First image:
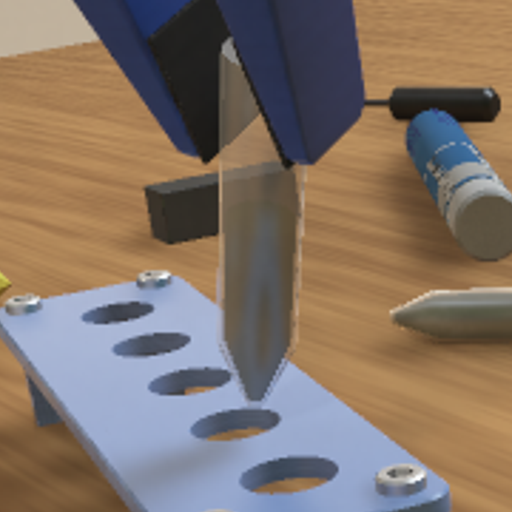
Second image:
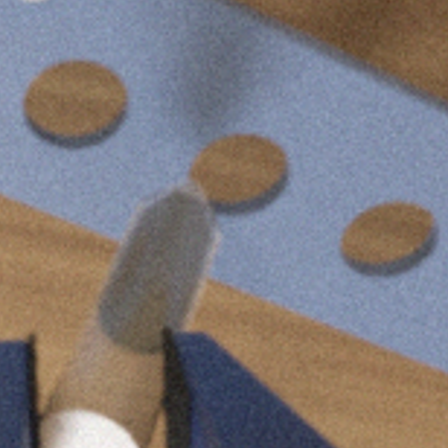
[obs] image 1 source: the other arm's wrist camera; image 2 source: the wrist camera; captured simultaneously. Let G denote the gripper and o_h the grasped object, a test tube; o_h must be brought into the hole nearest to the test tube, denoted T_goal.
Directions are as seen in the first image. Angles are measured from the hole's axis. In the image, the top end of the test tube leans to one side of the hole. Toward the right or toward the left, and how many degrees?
Toward the right, 9°
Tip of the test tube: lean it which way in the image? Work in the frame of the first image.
Right
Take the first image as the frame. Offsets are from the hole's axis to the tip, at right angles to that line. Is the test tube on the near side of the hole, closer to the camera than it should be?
Yes
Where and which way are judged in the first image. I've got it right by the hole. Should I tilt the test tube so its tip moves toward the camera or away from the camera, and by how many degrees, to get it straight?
Tip toward the camera, 17°
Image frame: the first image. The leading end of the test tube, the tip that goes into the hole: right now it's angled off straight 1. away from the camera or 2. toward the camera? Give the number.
1
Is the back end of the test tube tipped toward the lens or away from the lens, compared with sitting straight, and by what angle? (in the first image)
Toward the lens, 17°
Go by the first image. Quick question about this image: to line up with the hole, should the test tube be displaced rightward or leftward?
It should be displaced leftward.
